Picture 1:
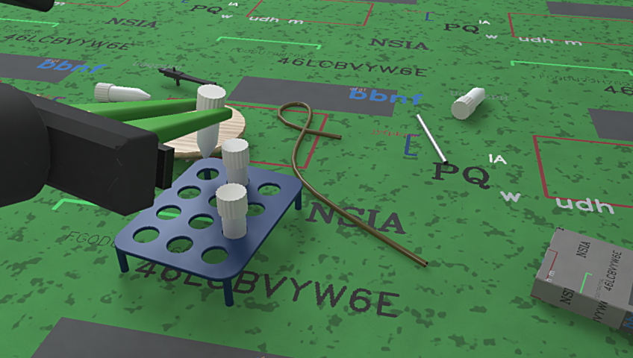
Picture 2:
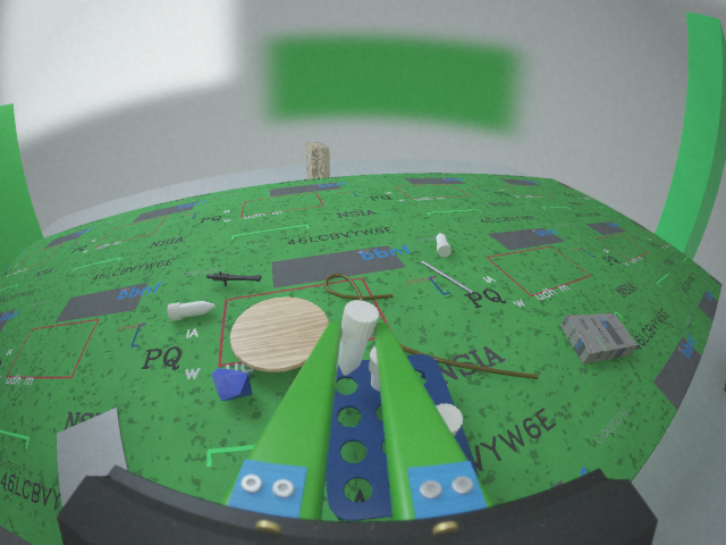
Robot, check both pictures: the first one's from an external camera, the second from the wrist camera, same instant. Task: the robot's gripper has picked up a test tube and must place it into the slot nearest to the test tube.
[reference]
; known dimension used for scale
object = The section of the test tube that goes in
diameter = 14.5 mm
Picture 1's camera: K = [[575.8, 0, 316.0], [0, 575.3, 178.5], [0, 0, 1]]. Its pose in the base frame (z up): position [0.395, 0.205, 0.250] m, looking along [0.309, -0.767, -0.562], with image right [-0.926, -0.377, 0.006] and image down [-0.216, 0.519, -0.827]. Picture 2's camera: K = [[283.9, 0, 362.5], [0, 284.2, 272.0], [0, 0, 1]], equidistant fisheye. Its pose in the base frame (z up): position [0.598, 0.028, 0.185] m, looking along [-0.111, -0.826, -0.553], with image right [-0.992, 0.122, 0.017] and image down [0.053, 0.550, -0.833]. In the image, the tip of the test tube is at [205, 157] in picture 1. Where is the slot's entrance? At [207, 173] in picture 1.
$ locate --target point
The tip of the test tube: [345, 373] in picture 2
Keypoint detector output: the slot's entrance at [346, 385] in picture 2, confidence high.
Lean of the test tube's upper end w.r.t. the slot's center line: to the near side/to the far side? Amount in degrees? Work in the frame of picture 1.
near side, 5°

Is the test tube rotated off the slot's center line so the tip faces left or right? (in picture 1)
left

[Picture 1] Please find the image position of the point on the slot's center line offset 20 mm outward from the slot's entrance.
[204, 149]

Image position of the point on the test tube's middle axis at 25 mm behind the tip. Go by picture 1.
[208, 127]

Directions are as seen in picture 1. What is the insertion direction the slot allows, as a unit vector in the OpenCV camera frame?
[-0.01, 0.83, 0.56]

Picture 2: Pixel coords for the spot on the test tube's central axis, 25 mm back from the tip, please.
[352, 346]

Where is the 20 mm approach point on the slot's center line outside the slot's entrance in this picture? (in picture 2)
[345, 367]

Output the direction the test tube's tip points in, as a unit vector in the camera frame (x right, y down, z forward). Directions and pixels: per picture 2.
[-0.20, 0.84, 0.50]

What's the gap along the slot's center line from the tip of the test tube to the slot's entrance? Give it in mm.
13.9 mm

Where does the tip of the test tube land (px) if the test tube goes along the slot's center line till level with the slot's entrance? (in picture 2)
[345, 385]

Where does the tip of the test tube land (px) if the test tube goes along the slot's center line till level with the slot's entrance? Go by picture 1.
[207, 173]
